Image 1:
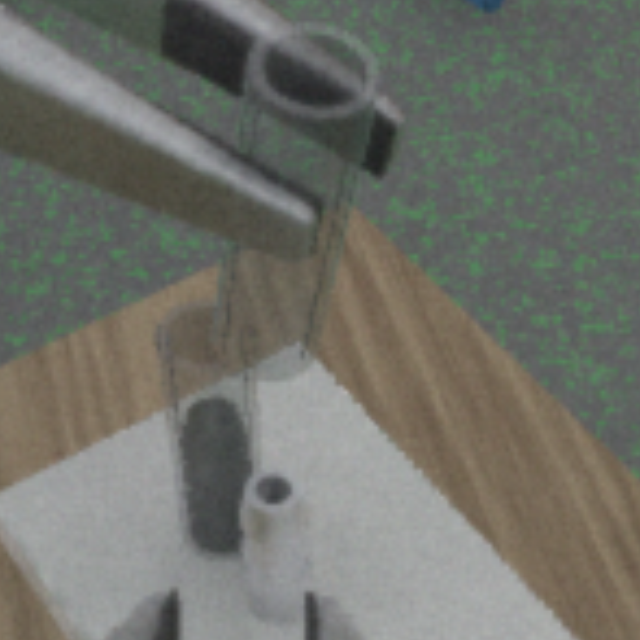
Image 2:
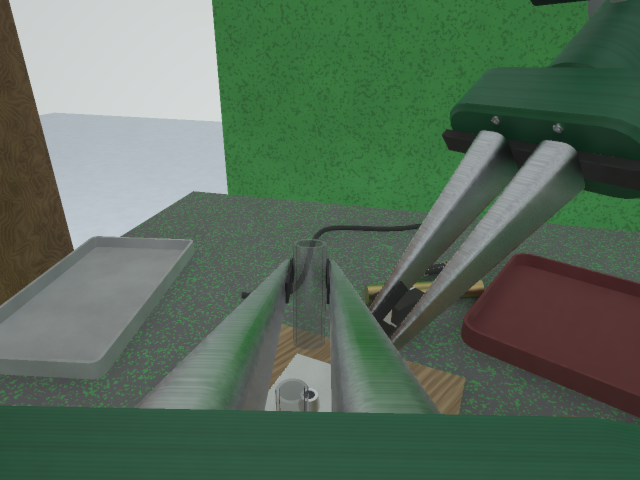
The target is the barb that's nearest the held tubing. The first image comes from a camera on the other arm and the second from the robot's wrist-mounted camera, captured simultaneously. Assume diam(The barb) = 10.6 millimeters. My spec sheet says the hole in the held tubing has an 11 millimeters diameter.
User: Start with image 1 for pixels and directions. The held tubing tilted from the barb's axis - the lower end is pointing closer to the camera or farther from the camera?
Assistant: farther
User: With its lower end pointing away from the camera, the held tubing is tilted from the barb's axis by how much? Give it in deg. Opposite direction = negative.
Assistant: 6
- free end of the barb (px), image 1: x=273, y=489
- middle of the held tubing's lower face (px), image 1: x=265, y=339
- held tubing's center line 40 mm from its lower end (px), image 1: x=308, y=103
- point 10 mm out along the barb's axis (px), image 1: x=270, y=444
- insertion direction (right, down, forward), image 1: [0.03, 0.61, 0.79]
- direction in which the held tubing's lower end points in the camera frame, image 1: [-0.12, 0.52, 0.85]
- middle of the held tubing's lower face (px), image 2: x=309, y=342
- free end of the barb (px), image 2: x=309, y=394
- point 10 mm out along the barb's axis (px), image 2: x=309, y=378
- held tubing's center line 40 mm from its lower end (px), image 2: x=309, y=254
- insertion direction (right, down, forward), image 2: [-0.01, 0.91, 0.42]
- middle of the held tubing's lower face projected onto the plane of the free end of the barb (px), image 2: x=308, y=394
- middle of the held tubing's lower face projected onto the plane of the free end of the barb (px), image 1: x=273, y=488
